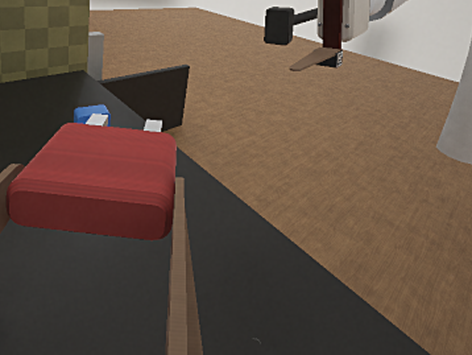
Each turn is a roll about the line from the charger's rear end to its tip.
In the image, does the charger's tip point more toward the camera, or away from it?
Away
